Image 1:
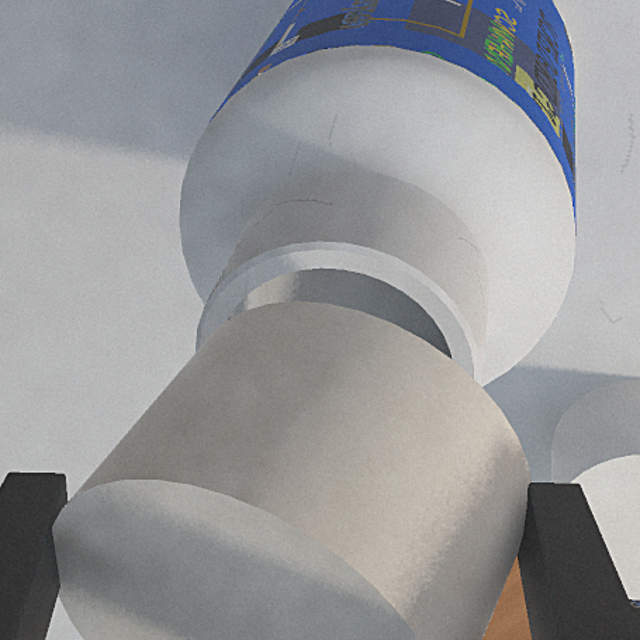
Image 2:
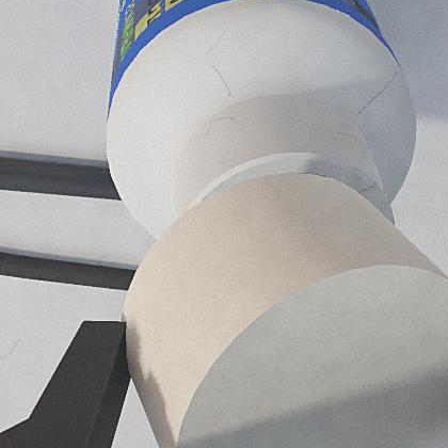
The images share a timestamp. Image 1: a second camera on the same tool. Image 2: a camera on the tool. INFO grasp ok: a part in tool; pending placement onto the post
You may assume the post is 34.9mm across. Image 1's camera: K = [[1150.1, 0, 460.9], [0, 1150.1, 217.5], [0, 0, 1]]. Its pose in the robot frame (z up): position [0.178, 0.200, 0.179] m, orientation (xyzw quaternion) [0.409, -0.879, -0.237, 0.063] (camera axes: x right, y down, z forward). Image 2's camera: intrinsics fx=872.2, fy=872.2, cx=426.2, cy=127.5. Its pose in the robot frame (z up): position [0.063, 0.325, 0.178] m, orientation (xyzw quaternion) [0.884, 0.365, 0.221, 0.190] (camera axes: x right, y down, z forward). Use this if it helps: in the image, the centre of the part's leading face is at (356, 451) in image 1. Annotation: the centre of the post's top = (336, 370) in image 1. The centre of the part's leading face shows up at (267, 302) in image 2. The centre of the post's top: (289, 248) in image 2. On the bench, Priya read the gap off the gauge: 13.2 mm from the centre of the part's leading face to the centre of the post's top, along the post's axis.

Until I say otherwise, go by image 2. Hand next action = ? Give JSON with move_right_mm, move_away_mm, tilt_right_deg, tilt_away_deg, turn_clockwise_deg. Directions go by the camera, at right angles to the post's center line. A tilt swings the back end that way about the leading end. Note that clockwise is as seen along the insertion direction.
{"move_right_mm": 4.5, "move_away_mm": 1.5, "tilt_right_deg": -16, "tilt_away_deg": 5, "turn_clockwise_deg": 0}
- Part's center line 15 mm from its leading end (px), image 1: (294, 552)
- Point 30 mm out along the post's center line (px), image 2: (317, 389)
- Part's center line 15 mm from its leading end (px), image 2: (308, 361)
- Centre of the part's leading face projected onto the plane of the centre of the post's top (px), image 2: (258, 246)
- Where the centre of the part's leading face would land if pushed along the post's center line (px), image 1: (374, 380)
